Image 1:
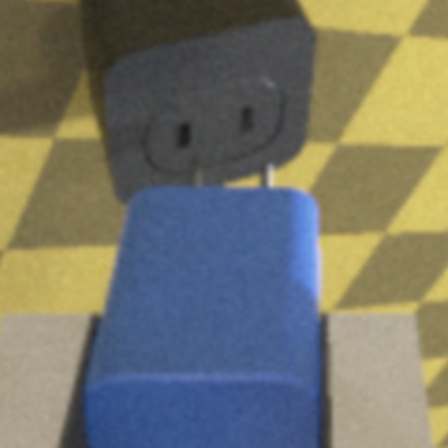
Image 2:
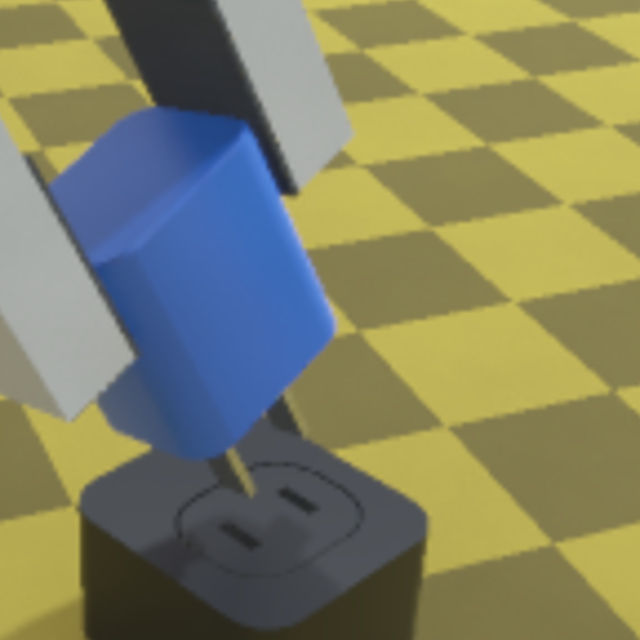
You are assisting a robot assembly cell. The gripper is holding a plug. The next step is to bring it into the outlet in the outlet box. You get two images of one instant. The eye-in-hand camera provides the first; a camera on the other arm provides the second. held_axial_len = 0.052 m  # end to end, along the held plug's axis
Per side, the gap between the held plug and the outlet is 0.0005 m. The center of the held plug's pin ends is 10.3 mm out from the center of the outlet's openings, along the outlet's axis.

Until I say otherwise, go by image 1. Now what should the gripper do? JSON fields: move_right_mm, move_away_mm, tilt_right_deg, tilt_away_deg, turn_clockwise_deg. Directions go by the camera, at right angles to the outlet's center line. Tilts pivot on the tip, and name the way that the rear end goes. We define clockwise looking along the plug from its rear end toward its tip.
{"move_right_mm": 0.0, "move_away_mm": 1.0, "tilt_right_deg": 18, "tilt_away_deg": 17, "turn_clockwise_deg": 1}

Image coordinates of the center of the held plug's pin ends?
[231, 167]

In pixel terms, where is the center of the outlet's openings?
[216, 127]

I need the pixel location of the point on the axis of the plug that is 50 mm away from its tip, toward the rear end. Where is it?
[205, 427]

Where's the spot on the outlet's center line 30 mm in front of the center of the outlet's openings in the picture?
[267, 263]

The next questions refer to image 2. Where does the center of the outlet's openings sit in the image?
[269, 517]

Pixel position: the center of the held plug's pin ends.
[266, 460]

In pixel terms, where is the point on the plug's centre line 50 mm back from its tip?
[128, 196]

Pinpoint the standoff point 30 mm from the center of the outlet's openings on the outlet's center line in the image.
[279, 349]

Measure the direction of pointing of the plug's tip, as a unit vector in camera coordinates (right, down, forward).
[0.41, 0.71, 0.57]

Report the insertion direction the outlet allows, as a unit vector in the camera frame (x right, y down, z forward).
[0.01, 0.84, 0.55]

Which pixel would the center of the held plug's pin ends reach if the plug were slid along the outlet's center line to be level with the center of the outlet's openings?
[263, 515]

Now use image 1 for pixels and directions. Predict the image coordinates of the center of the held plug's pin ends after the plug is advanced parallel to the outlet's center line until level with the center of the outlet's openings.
[214, 124]

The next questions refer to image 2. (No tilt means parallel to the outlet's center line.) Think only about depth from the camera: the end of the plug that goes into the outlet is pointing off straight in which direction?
Away from the camera
